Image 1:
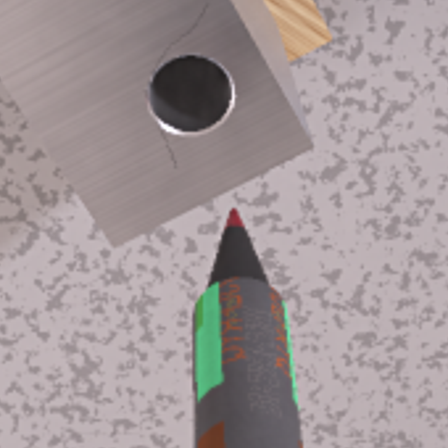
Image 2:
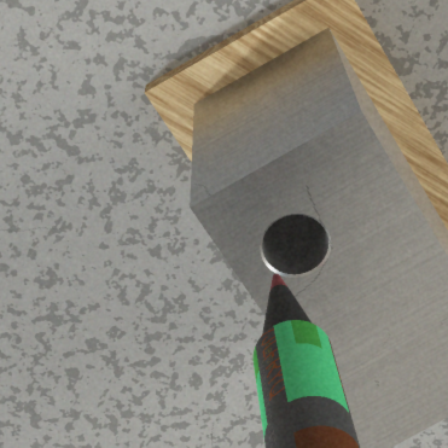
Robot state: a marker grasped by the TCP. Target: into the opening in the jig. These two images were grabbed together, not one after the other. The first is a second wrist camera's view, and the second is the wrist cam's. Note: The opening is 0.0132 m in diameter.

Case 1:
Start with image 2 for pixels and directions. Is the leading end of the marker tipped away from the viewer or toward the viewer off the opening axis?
Away
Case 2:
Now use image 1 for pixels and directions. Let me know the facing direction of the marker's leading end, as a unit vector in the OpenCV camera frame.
[-0.02, -0.43, 0.90]
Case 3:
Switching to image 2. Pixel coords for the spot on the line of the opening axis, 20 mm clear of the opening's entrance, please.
[304, 298]
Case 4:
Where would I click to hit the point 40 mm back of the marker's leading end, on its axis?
[304, 411]
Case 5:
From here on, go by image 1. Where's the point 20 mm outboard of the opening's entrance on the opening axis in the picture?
[196, 150]
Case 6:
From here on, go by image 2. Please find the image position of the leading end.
[276, 276]
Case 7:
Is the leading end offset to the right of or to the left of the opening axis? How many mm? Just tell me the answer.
Left, 4.3 mm
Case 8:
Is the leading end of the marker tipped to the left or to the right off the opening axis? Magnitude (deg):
Left, 2°
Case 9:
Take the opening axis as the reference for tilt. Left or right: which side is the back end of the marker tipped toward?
Right
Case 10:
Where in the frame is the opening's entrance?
[295, 246]
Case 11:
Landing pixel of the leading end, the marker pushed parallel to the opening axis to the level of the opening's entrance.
[268, 212]
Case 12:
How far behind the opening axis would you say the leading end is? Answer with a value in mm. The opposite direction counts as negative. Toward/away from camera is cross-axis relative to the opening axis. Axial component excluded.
-8.0
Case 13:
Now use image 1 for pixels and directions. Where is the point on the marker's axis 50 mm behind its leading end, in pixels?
[247, 445]
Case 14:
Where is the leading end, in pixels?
[233, 211]
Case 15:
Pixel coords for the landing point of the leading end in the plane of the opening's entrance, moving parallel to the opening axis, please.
[222, 137]
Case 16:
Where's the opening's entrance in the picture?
[190, 95]
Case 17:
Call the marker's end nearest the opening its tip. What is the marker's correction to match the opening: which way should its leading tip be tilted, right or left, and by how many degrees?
Left, 2 degrees
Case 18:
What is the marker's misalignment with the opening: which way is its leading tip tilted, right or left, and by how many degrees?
Right, 2 degrees
